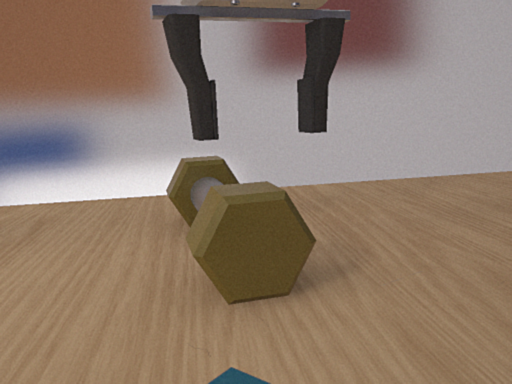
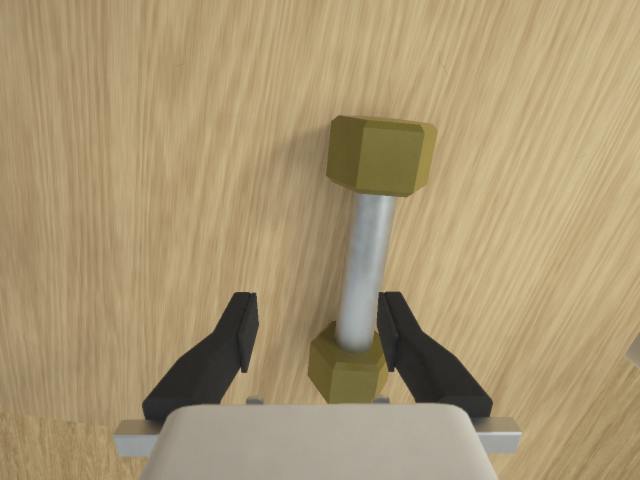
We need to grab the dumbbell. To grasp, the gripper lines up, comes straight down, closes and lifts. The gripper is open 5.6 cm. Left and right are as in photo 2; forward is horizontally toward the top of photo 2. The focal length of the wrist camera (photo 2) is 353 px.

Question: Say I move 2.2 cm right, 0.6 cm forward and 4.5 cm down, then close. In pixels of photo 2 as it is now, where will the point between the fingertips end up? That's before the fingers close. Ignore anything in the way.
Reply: (355, 257)

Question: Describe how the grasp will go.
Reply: It's held firmly, and lifts cleanly.

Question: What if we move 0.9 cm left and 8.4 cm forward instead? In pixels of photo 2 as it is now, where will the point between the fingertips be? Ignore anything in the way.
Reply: (293, 120)

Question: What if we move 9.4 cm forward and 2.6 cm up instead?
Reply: (317, 90)

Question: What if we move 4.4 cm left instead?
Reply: (223, 309)

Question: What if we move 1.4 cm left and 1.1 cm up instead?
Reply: (285, 322)

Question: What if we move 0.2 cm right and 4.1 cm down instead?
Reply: (320, 268)

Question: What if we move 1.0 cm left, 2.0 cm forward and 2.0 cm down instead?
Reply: (296, 253)

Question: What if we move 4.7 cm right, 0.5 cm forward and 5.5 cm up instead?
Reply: (464, 390)
